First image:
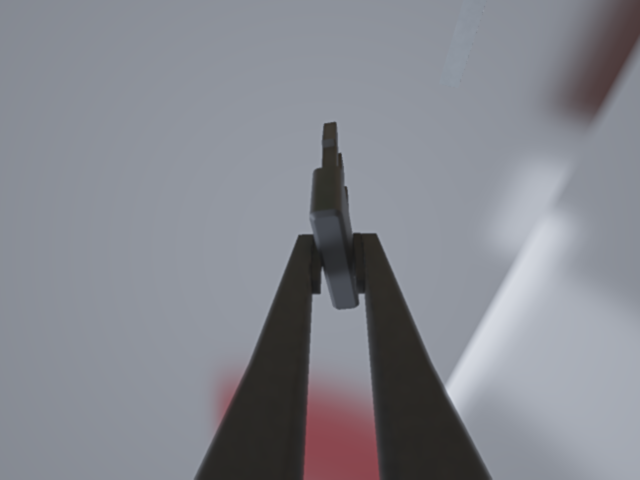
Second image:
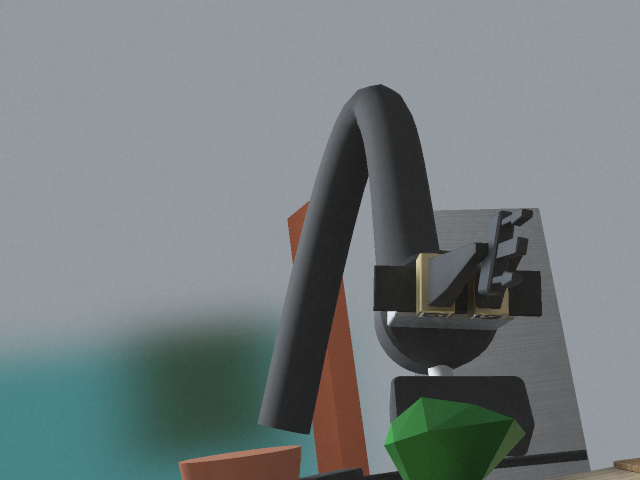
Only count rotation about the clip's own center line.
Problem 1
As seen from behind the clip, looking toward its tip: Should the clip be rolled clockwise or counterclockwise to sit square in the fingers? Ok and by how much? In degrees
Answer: 8° clockwise
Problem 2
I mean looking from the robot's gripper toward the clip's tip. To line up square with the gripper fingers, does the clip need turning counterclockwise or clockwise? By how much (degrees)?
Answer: 8° clockwise
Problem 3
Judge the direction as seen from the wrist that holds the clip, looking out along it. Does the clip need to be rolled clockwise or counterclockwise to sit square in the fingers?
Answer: Clockwise
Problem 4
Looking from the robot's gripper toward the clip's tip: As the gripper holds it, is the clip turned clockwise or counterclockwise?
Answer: Counterclockwise
